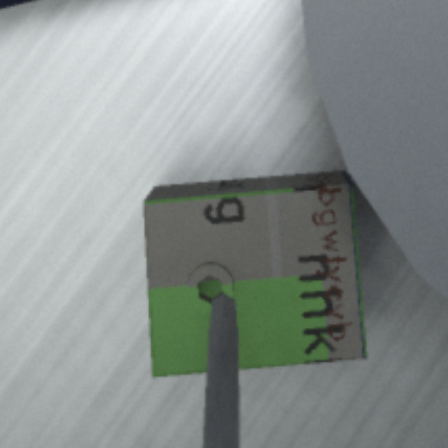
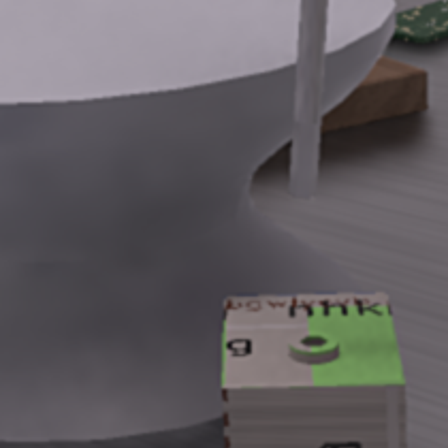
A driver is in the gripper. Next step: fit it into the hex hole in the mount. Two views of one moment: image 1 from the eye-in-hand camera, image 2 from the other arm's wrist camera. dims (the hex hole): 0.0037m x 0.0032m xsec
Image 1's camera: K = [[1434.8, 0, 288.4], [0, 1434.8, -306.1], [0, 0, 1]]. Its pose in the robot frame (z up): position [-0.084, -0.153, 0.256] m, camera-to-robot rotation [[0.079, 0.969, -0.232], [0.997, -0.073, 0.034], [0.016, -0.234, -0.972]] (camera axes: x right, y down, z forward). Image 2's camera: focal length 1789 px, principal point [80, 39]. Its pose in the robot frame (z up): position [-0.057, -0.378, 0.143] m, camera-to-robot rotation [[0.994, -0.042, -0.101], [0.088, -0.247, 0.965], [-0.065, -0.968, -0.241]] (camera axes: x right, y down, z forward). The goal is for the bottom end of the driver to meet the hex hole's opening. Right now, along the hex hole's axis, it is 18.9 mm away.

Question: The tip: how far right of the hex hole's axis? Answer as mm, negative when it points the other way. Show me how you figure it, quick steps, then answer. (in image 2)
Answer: Tip at [302, 195], hex hole at [314, 341]
Gap along the axis ≈ 18.9 mm
Pushed straight in, it lands at [307, 333]
Its miss has a component of 6.1 px left
Scale that way ≈ 7.8 px/mm
Offset = 6.1 / 7.8 = 0.8 mm
Answer: -0.8
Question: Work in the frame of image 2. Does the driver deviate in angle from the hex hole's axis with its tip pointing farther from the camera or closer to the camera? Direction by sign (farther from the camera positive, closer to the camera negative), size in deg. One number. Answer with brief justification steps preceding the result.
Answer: If it were straight, the driver would be seen about 71° from end-on
It's seen about 72° from end-on
Its tail end leans 72 - 71 = 1° farther from the camera, so its tip points closer to the camera
Answer: -1
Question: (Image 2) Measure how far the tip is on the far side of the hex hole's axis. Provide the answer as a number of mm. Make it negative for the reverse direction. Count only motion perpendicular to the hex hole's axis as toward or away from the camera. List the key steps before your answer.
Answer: Tip at [302, 195], hex hole at [314, 341]
Gap along the axis ≈ 18.9 mm
Pushed straight in, it lands at [307, 333]
Its miss has a component of 7.6 px farther from the camera
Scale that way ≈ 3.16 px/mm
Offset = 7.6 / 3.16 = 2.4 mm
Answer: 2.4
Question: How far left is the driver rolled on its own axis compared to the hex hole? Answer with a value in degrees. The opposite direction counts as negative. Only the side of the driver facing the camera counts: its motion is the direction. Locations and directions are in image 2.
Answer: 3
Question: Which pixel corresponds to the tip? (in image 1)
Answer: [223, 307]
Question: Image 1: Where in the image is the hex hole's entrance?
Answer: [210, 289]
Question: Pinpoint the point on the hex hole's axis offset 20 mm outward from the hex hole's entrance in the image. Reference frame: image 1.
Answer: [204, 316]
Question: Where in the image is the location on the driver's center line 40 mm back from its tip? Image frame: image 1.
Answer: [221, 424]
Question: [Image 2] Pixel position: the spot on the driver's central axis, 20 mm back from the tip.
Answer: [311, 42]
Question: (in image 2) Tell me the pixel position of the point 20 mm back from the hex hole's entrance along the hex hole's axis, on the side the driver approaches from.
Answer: [308, 193]
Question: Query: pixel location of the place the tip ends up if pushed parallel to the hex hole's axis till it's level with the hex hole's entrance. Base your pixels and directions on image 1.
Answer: [227, 282]
